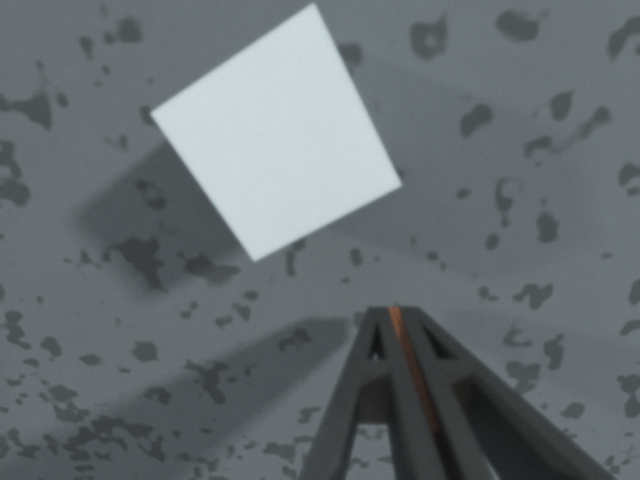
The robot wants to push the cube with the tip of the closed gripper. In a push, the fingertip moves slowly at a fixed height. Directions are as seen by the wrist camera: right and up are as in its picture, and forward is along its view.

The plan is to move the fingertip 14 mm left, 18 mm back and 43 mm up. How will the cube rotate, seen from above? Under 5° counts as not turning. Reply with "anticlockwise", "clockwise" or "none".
anticlockwise
